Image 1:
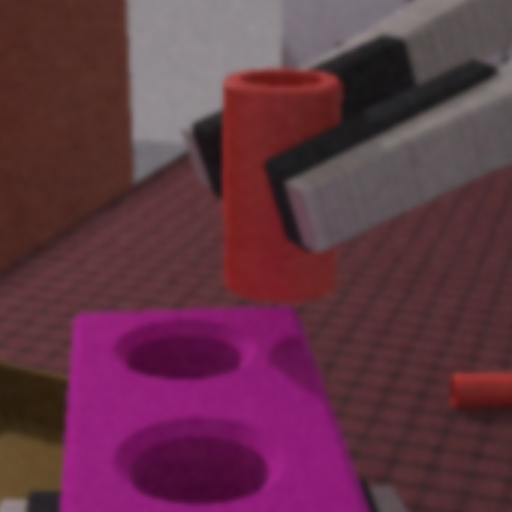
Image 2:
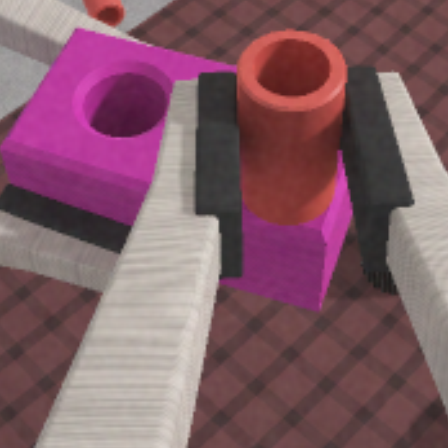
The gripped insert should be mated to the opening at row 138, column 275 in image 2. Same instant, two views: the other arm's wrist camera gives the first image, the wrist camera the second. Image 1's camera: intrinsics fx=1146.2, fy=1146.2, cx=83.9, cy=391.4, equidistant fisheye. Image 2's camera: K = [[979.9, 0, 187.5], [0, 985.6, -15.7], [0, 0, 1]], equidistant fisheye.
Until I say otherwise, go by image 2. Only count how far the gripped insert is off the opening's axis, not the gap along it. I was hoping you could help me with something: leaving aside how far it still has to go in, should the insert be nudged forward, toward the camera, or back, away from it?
back

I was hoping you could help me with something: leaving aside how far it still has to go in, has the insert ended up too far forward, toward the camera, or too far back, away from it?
forward

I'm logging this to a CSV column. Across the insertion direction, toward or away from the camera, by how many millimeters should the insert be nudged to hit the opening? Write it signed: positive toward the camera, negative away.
-15.4

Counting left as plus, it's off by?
-2.4 mm

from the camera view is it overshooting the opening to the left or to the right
to the right

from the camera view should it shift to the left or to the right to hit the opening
to the left
